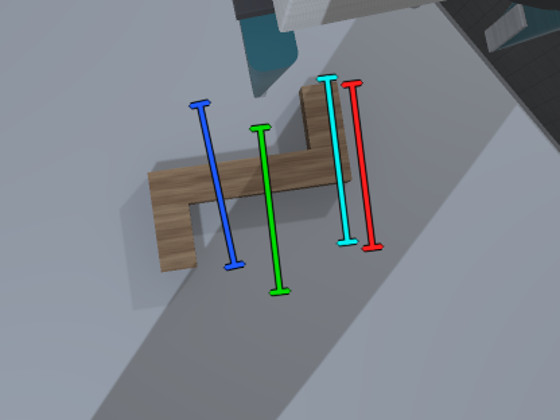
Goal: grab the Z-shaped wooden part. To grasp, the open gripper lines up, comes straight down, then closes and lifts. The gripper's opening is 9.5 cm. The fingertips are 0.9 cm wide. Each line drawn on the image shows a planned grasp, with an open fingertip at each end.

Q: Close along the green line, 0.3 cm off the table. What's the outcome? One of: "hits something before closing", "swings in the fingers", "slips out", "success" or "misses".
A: success
